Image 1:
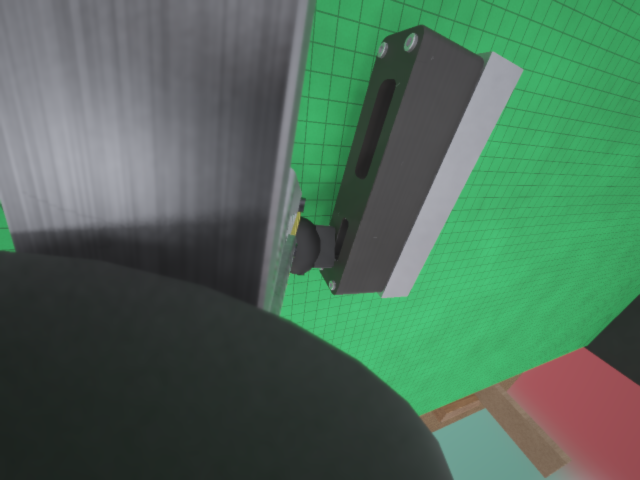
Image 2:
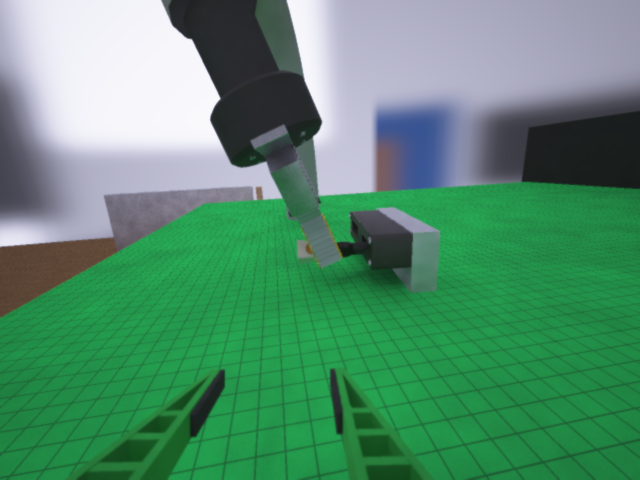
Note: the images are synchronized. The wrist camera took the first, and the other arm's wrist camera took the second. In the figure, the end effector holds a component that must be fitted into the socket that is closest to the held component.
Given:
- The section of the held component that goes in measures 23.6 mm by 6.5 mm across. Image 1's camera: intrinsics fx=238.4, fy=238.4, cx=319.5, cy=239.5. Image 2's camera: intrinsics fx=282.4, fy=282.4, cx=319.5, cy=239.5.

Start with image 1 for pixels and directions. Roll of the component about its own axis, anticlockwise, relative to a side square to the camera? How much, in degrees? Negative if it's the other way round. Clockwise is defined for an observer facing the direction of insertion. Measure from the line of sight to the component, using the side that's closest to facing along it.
0.6

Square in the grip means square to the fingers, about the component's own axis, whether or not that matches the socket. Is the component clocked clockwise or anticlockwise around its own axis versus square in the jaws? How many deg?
25.3° anticlockwise

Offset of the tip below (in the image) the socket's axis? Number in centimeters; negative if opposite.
0.4

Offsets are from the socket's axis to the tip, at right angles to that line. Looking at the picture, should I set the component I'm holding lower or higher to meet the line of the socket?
higher

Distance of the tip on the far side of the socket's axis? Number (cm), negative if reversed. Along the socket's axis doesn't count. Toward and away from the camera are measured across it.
0.7

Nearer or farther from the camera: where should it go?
nearer

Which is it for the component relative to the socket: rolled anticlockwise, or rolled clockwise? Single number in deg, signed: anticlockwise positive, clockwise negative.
30.5

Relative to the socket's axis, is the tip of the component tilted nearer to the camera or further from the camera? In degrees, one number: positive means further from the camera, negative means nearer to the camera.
-0.6

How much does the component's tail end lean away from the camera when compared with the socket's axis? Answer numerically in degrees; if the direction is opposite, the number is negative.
0.6

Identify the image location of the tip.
(332, 246)

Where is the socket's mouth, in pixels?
(339, 239)

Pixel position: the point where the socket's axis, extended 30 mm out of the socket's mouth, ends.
(286, 237)

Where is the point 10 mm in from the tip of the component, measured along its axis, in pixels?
(316, 246)

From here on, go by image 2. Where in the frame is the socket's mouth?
(364, 241)

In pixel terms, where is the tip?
(364, 248)

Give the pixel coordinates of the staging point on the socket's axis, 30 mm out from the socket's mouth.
(331, 243)

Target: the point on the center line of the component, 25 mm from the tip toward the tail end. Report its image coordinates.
(336, 250)

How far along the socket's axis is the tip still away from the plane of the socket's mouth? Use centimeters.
0.1 cm

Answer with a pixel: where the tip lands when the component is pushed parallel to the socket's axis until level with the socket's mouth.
(366, 248)

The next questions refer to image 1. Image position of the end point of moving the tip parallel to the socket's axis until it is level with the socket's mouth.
(333, 246)

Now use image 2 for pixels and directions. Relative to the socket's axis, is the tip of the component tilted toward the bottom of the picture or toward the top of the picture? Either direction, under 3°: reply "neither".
neither
